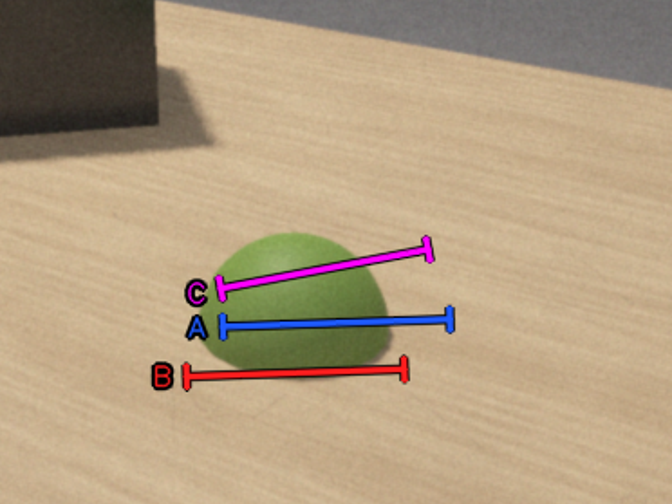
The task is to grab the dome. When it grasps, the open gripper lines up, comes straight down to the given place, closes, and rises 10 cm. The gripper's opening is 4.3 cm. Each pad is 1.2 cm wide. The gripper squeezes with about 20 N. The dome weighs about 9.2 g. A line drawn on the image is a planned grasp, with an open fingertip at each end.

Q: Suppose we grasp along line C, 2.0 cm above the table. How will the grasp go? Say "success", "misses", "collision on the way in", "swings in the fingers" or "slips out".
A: misses
